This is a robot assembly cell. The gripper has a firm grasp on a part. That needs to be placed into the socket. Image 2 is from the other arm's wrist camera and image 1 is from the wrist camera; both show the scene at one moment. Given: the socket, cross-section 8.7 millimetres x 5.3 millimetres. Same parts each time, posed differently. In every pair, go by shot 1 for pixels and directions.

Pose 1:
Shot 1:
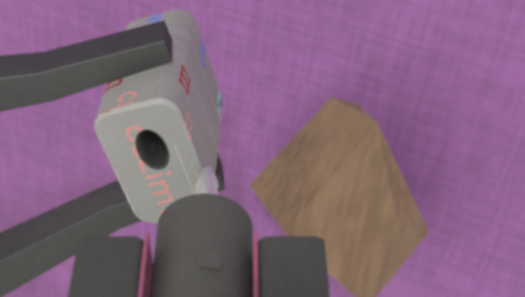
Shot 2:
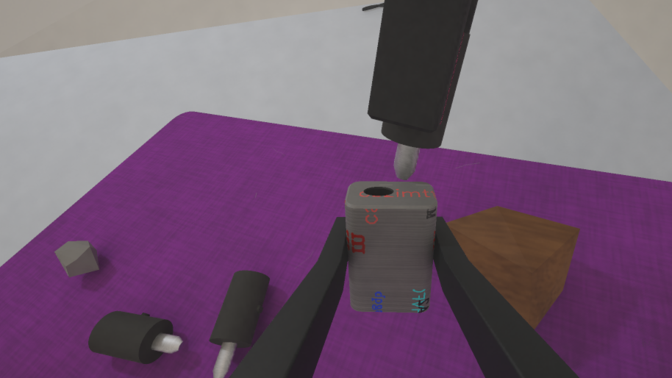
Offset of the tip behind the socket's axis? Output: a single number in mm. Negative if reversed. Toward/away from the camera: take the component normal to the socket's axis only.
3.0

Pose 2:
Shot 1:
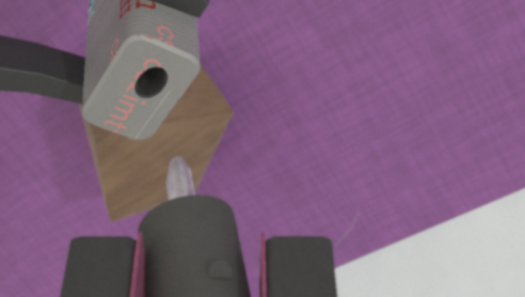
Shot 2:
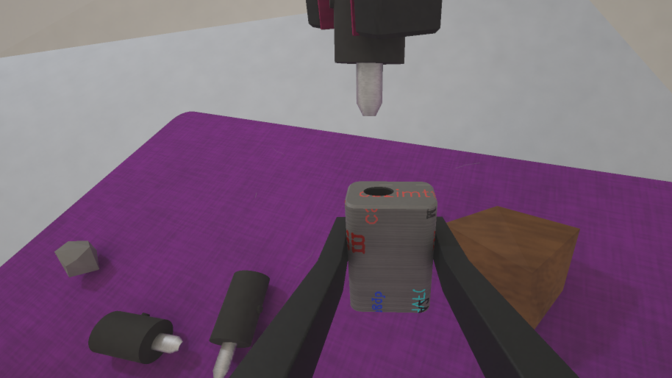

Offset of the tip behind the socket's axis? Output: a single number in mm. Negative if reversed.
-0.6

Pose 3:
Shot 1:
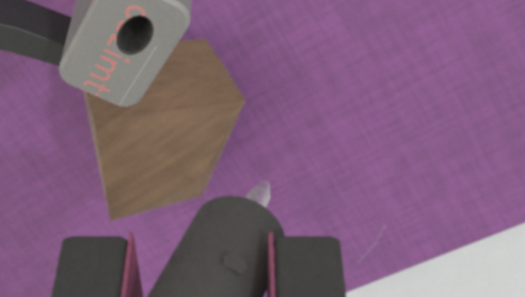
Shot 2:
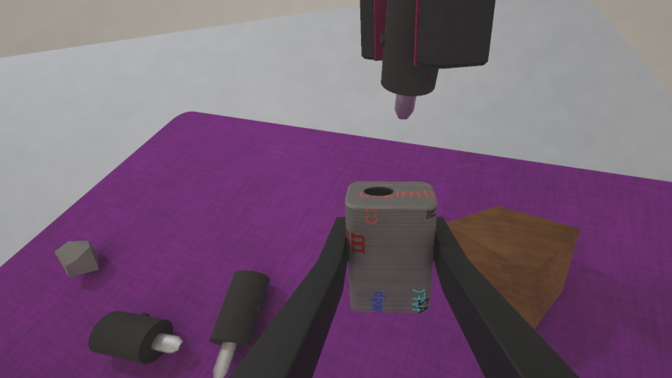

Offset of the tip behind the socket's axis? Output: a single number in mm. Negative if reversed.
23.0
